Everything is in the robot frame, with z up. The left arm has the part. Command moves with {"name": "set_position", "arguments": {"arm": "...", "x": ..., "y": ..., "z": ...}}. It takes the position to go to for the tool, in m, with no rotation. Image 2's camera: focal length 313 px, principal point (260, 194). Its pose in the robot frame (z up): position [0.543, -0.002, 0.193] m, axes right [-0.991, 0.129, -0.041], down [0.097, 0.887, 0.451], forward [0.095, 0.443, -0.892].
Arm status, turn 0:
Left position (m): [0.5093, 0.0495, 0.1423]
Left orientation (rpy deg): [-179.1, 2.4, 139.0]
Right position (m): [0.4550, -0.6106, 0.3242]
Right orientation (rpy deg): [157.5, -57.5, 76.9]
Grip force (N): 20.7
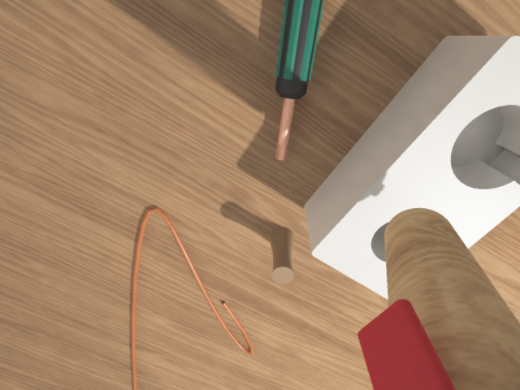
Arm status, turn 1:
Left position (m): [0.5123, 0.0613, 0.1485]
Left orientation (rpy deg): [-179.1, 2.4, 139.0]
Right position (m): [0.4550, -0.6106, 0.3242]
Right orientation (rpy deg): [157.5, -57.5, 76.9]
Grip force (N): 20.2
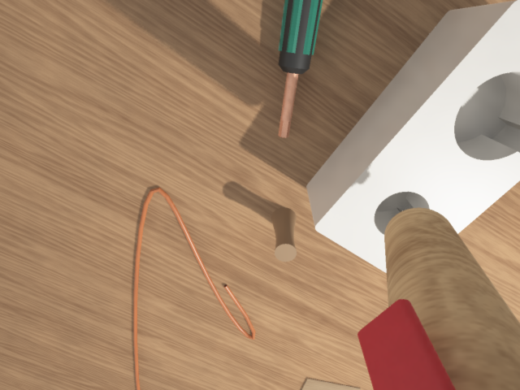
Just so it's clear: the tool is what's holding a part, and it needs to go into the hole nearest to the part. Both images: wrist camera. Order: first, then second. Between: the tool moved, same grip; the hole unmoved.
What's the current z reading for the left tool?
0.1485 m
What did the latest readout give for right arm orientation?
[157.5, -57.5, 76.9]
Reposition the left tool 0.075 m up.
{"name": "set_position", "arguments": {"arm": "left", "x": 0.5123, "y": 0.0613, "z": 0.2235}}
